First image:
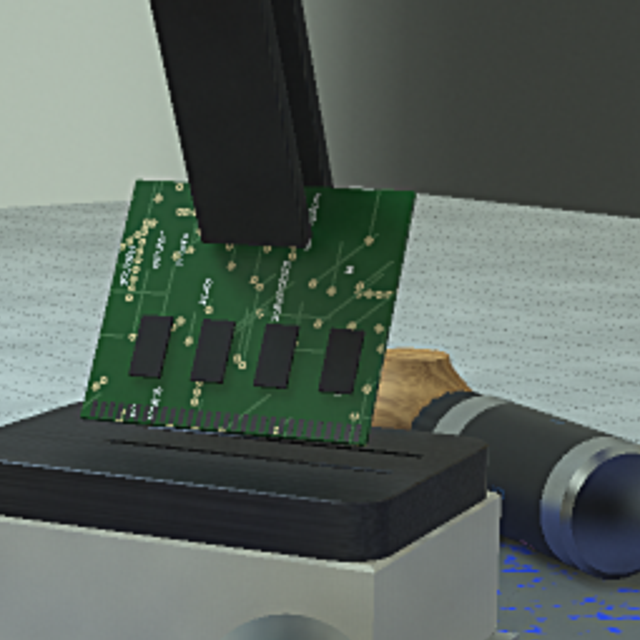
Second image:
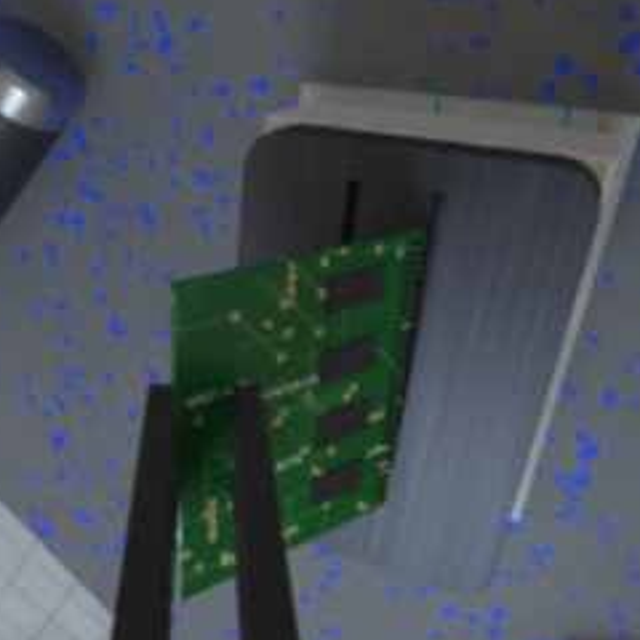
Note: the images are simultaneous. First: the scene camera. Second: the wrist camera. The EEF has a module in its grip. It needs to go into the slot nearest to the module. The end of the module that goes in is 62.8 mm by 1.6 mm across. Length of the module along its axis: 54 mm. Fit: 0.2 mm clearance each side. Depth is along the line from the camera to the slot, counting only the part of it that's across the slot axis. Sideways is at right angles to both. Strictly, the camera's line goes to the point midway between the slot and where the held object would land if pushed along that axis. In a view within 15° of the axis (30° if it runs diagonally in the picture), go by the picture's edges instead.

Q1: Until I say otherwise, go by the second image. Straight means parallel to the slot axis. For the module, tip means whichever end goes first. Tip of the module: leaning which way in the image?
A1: Right

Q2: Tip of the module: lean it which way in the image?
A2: Left

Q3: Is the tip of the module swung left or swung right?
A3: It's swung right.

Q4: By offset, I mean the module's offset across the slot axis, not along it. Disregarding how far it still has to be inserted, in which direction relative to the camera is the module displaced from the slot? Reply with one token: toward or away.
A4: away

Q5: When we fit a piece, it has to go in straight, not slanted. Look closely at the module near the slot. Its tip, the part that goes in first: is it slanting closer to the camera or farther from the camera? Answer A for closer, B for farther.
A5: A

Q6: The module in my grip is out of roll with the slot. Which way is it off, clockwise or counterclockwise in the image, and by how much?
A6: Counterclockwise, by 3°.
